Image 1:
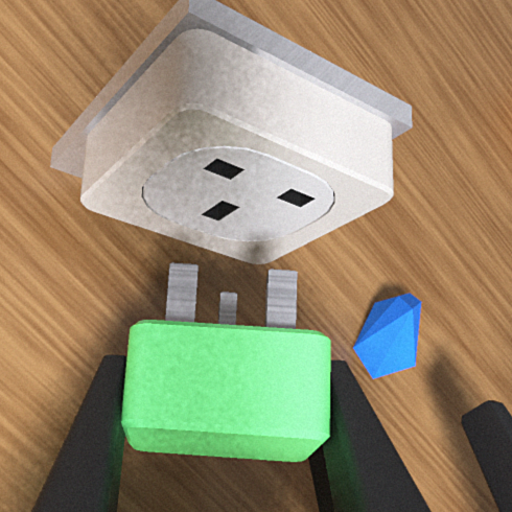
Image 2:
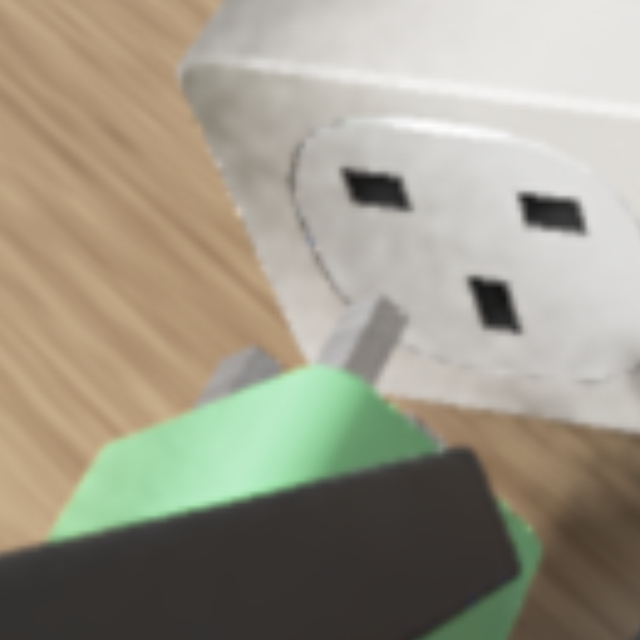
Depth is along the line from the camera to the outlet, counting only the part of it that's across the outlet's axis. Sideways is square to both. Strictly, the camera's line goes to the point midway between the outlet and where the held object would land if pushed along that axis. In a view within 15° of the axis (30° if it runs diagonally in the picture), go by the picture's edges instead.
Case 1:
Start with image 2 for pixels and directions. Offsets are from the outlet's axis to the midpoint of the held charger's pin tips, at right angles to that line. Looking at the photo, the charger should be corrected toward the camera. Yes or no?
No
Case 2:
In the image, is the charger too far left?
Yes
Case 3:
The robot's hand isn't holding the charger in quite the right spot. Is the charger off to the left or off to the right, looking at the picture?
It's off to the left.
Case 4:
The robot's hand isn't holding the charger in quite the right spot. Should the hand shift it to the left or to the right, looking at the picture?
It should shift it to the right.
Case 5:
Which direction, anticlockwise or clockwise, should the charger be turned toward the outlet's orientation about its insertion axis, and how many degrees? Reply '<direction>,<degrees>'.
clockwise,32
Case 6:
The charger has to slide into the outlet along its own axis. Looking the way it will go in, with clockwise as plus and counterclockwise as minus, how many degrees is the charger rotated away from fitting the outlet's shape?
-32°
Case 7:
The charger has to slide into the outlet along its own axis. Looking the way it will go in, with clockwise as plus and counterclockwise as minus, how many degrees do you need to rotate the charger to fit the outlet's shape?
+32°
